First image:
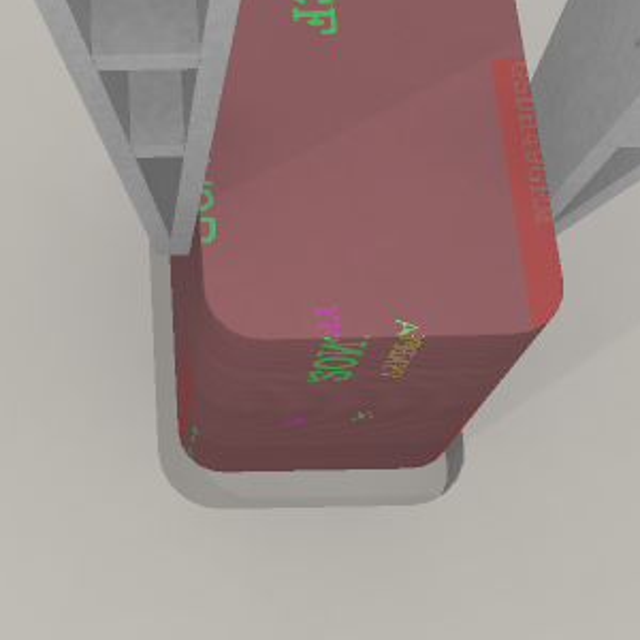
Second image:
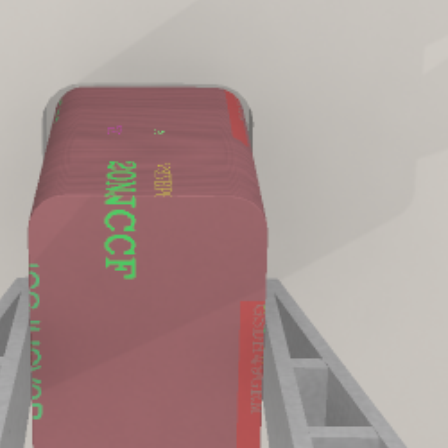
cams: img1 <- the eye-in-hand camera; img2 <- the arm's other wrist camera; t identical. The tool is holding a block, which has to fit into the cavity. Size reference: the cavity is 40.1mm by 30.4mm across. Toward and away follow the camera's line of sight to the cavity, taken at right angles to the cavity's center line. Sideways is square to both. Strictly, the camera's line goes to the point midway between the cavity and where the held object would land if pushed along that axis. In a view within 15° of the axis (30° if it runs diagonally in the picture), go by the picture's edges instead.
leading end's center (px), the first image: (302, 298)
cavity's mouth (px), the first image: (299, 317)
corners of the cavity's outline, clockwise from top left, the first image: (145, 150), (423, 143), (471, 504), (160, 510)
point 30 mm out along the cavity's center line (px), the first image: (346, 186)
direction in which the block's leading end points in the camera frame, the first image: [0.02, 0.40, 0.92]
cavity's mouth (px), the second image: (147, 212)
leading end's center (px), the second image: (148, 205)
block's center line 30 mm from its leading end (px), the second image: (147, 310)
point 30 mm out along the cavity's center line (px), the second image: (145, 317)
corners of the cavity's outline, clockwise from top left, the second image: (41, 82), (254, 84), (246, 335), (45, 333)
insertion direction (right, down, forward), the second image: [0.01, -0.26, 0.97]
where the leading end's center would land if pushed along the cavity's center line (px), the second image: (149, 202)
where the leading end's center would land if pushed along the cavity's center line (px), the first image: (300, 302)
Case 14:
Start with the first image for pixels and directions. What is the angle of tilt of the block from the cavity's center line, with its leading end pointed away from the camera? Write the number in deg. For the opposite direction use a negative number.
0
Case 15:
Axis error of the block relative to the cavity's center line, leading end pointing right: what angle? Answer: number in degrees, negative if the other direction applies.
0
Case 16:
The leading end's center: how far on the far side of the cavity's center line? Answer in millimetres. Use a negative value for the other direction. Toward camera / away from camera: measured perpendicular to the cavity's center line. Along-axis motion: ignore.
1.6
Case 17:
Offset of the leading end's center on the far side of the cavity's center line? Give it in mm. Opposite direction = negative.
1.6
